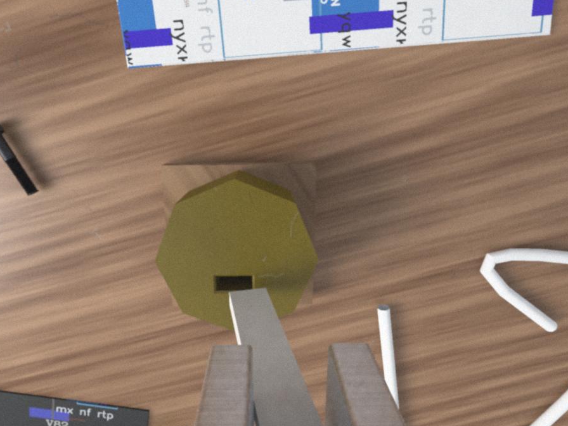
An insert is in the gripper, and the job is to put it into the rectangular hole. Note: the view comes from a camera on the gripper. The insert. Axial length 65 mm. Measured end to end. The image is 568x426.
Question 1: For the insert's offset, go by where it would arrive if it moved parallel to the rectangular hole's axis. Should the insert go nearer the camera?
Yes
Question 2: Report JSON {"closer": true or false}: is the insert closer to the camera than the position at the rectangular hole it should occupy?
{"closer": false}
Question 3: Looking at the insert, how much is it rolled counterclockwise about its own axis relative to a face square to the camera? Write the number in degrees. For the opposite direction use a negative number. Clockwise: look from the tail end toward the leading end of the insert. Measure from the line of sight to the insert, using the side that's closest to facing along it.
-14
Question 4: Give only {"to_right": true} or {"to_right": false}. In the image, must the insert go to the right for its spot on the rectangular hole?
{"to_right": false}
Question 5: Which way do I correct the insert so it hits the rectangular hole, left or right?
left
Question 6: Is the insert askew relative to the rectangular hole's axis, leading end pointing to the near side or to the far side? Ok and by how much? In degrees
3° to the near side
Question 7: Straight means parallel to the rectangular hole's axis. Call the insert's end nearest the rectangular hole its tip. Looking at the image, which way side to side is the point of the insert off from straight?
Left
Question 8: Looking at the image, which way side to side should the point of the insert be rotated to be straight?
Right
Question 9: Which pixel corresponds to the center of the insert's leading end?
[247, 295]
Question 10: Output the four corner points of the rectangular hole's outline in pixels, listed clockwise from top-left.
[215, 277], [252, 276], [252, 291], [216, 291]
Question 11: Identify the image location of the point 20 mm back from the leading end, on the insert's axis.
[261, 339]
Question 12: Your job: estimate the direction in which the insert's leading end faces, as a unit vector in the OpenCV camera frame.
[-0.21, -0.33, 0.92]
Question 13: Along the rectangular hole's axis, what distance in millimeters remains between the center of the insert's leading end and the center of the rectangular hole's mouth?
4 mm
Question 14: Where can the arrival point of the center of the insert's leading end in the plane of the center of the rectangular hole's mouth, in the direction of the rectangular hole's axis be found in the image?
[248, 289]
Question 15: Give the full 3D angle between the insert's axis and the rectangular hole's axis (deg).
13
